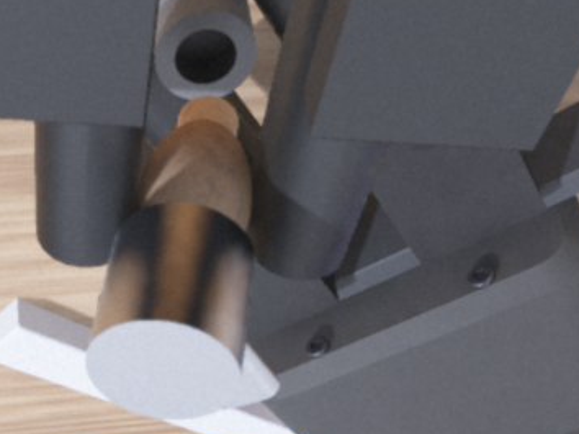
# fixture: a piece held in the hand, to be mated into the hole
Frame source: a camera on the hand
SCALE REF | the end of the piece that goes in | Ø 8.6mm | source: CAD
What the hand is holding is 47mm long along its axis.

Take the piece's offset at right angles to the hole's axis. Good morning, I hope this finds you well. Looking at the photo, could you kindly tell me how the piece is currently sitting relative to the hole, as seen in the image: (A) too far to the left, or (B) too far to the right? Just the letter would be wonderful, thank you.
A
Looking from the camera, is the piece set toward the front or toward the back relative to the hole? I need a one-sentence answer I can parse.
It is set toward the back.
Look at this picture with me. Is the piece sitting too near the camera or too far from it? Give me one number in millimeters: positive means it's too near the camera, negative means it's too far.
-2.0 mm
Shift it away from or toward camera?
Toward
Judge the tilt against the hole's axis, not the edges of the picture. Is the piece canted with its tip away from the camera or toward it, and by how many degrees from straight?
Tip away from the camera, 2°
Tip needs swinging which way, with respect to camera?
Toward the camera.
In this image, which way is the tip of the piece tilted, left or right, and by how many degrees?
Right, 11 degrees
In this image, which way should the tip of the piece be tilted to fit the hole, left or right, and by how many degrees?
Left, 11 degrees
